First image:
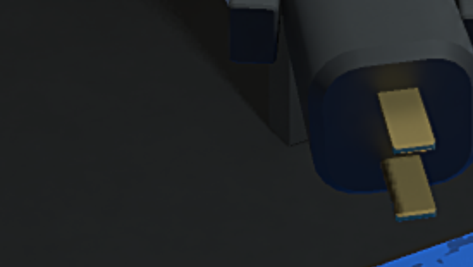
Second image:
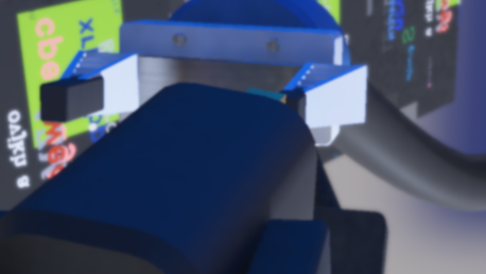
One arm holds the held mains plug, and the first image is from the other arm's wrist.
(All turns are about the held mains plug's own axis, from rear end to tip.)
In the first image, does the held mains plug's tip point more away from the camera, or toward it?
Toward
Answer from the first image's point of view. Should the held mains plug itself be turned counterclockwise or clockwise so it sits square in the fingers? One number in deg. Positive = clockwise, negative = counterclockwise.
6
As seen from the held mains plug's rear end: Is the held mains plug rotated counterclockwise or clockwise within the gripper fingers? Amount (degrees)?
6° clockwise
